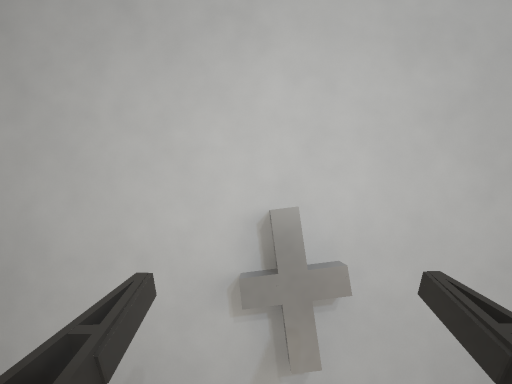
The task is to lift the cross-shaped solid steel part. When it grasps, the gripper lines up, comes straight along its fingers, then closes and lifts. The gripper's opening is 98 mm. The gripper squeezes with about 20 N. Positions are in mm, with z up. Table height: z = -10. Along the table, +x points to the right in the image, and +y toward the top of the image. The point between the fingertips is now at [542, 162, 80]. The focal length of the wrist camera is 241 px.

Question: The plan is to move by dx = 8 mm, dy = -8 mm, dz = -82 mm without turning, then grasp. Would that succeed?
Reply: Yes

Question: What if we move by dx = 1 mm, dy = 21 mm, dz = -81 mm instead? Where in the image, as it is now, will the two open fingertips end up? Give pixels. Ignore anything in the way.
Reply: [206, 222] and [343, 221]

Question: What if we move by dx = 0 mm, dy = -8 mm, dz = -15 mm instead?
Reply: [169, 294] and [398, 293]

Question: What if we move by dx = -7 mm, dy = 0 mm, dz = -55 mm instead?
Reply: [183, 259] and [347, 258]

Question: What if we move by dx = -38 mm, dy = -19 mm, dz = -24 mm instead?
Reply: [92, 311] and [304, 310]

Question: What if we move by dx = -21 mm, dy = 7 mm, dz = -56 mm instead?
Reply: [160, 246] and [322, 245]
